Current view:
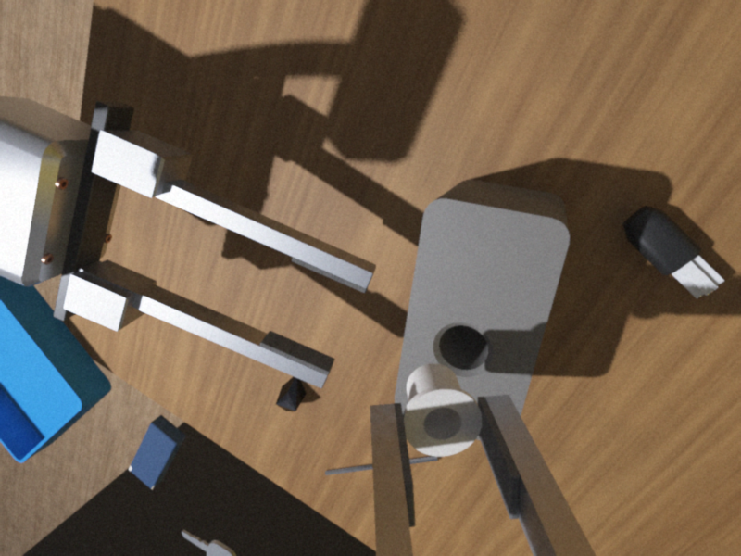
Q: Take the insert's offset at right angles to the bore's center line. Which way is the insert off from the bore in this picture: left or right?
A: left
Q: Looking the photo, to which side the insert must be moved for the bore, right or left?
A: Right
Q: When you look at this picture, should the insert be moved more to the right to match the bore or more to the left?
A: right
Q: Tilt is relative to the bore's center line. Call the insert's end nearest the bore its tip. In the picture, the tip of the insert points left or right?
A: left
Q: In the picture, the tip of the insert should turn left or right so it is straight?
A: right
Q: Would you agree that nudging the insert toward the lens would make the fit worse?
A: No
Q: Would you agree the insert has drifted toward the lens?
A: No
